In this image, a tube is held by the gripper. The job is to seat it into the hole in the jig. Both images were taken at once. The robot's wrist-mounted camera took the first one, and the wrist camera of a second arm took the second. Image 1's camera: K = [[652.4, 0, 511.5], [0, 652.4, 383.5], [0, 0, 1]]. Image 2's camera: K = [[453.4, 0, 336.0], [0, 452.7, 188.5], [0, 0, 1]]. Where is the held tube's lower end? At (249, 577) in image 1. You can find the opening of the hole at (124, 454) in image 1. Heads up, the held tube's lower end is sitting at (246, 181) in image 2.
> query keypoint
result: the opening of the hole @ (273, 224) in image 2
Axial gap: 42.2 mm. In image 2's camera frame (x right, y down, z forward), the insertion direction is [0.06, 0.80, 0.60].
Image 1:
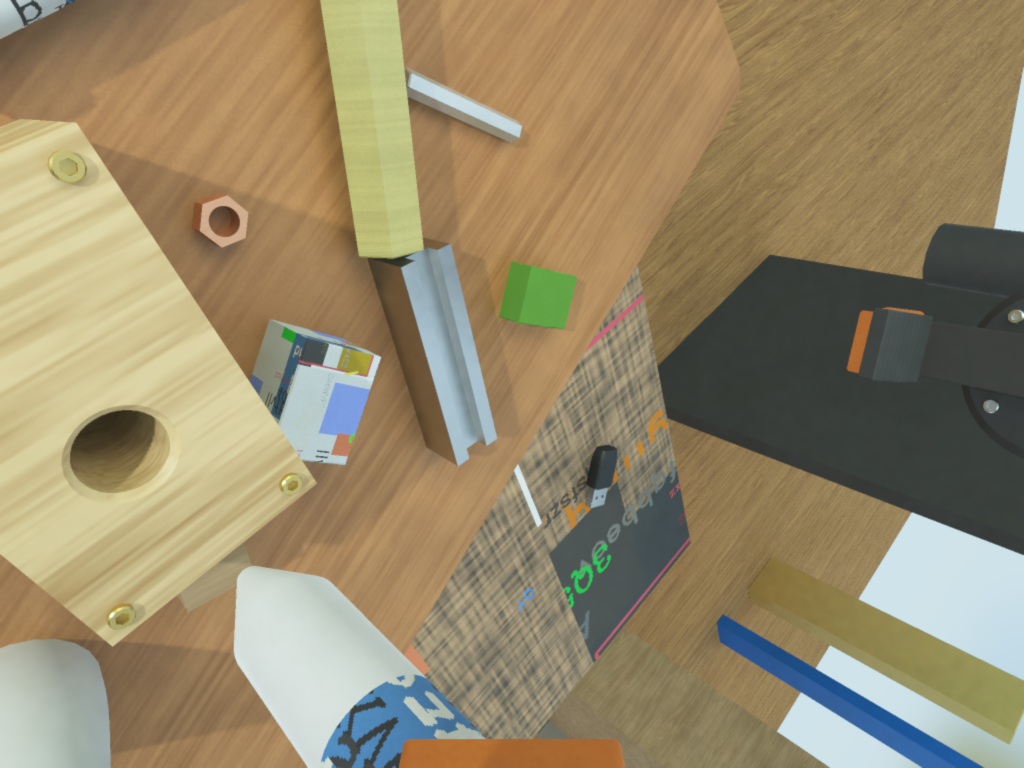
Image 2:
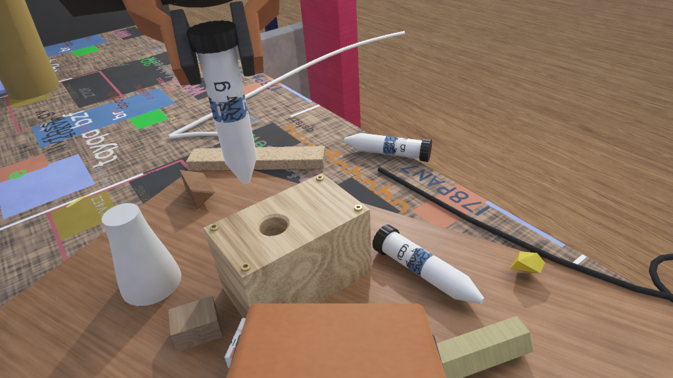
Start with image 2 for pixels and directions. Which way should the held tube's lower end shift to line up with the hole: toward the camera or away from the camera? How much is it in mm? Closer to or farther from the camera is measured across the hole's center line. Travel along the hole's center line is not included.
Away, 8 mm
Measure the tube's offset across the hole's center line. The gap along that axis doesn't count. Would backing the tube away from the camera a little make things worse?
No
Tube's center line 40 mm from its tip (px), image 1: (368, 720)
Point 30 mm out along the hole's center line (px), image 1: (170, 515)
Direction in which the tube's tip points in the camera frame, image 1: [-0.68, -0.29, 0.68]
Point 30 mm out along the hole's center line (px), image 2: (265, 187)
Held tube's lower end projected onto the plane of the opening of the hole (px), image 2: (258, 235)
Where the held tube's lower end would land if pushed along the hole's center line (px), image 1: (172, 484)
